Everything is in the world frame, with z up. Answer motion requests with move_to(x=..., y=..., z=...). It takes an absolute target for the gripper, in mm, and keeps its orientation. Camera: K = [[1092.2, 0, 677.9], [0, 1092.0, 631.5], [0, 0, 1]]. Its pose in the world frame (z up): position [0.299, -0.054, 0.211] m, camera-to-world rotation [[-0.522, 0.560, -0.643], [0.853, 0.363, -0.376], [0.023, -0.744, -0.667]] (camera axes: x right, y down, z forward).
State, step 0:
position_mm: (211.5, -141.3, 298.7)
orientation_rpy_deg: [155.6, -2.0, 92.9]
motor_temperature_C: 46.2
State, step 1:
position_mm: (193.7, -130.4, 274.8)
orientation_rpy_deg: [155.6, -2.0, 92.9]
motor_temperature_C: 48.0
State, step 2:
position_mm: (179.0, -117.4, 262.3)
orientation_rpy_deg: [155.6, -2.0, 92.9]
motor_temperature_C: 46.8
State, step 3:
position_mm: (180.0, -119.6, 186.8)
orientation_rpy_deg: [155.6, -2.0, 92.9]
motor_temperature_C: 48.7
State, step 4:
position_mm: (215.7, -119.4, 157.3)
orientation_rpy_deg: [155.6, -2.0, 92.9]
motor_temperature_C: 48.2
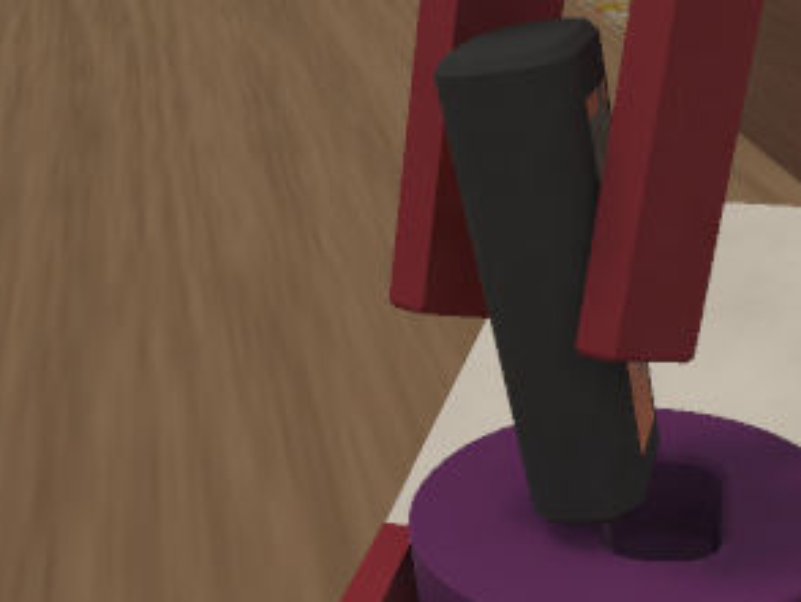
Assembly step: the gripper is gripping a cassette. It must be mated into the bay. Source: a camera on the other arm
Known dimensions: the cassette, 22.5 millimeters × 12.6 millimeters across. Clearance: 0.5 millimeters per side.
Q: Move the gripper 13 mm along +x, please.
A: move_to(x=228.7, y=-119.4, z=157.3)
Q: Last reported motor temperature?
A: 48.2 C
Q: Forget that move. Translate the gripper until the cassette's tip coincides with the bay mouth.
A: move_to(x=212.5, y=-112.7, z=154.7)
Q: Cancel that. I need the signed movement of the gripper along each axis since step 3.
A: (35.7, 0.2, -29.5)
